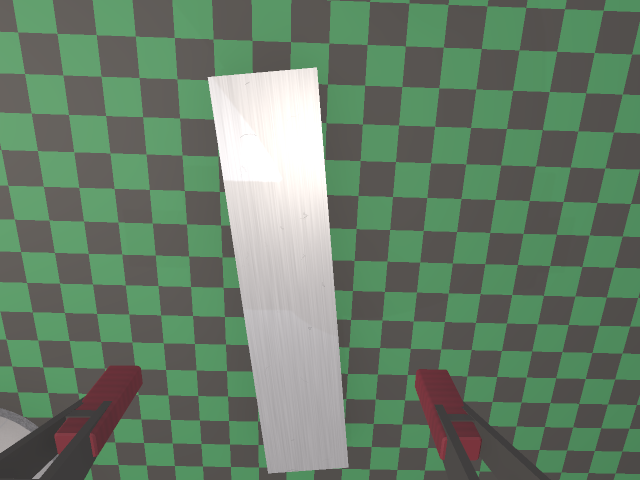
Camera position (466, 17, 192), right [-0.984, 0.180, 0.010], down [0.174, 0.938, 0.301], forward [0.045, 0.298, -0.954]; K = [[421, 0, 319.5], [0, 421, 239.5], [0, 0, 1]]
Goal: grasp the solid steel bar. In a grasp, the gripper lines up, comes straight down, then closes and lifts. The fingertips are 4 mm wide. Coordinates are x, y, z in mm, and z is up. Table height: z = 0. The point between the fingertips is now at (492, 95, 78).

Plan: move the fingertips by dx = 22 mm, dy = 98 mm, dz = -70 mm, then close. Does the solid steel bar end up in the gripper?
No

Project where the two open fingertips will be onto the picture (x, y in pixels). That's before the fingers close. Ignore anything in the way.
(208, 455) and (366, 456)

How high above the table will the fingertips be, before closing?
8 mm

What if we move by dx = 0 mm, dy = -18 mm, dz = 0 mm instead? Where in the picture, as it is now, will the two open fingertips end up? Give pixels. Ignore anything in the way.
(124, 324) and (408, 328)

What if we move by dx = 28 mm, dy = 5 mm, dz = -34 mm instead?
(113, 345) and (328, 347)

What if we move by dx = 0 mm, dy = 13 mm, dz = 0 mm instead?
(154, 408) and (419, 411)
